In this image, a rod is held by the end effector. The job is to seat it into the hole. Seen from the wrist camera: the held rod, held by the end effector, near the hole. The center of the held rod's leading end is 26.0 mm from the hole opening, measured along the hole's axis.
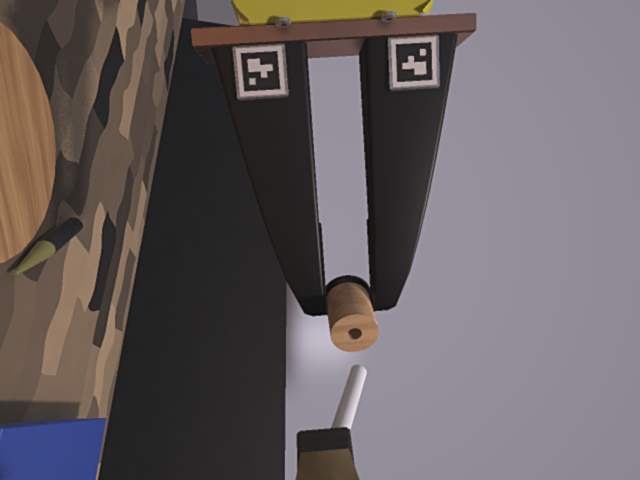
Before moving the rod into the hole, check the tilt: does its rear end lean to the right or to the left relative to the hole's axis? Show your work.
Leading end at (359, 369)
10 mm back along its center line: (350, 396)
If it were straight, that would be at (365, 397)
The difference has a component of 13.7 px to the left
At about 3.74 px/mm, that's 13.7 / 3.74 = 3.7 mm
Its rear end leans asin(3.7 / 10) = 22° that way, so its leading end points to the right
So: left

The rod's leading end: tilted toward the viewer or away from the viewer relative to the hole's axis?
away

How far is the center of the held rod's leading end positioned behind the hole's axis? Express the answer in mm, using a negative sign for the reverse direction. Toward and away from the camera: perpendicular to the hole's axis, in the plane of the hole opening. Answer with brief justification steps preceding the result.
Leading end at (359, 369), hole at (354, 333)
Gap along the axis ≈ 26.0 mm
Pushed straight in, it lands at (347, 312)
Its miss has a component of 22.2 px toward the viewer
Scale that way ≈ 2.2 px/mm
Offset = 22.2 / 2.2 = 10.1 mm
So: -10.1
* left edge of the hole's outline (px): (347, 335)
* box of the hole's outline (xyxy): [347, 328, 361, 339]
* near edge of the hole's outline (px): (353, 328)
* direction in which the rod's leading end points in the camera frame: [0.31, -0.44, 0.84]
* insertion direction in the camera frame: [-0.07, -0.47, 0.88]
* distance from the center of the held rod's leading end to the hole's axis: 10.2 mm
